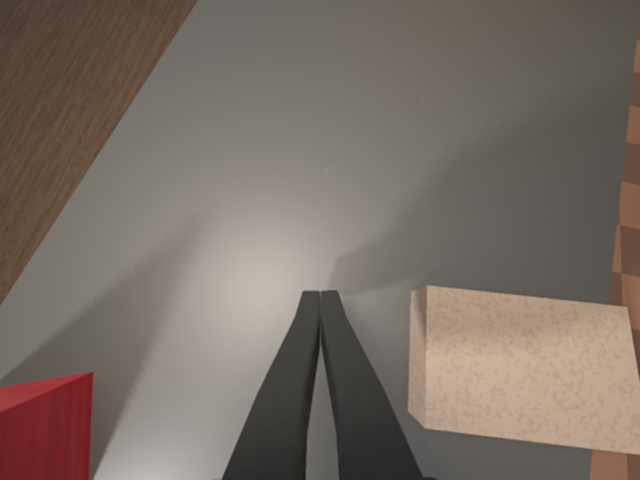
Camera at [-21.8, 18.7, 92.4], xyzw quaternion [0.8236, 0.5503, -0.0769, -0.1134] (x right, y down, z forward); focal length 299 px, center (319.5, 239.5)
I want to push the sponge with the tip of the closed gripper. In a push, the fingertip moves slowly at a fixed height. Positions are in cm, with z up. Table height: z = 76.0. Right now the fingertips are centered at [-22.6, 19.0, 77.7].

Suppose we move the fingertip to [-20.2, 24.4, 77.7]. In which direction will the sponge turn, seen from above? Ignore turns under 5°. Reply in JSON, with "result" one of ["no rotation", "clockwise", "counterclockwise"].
{"result": "clockwise"}
